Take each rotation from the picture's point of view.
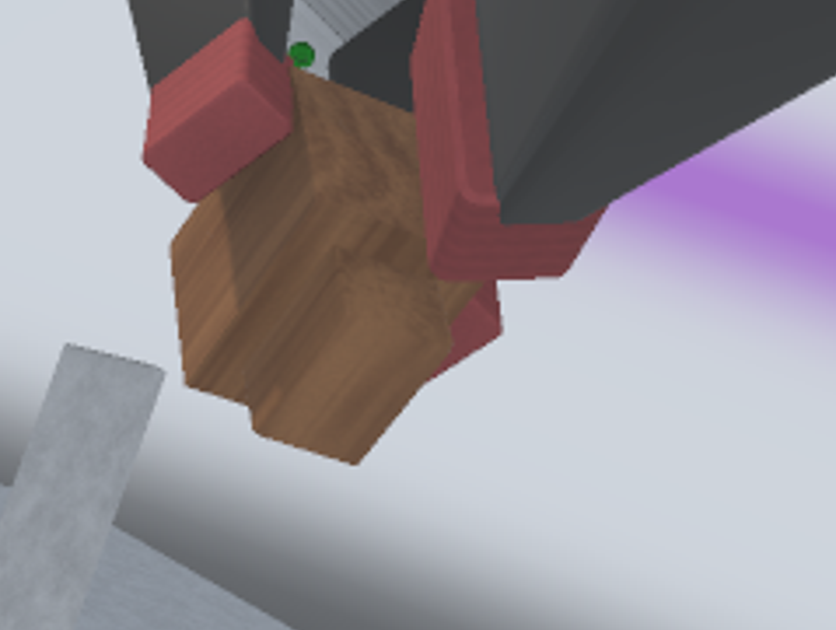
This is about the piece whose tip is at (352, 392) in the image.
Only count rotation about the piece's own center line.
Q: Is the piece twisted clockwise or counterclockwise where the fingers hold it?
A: counterclockwise
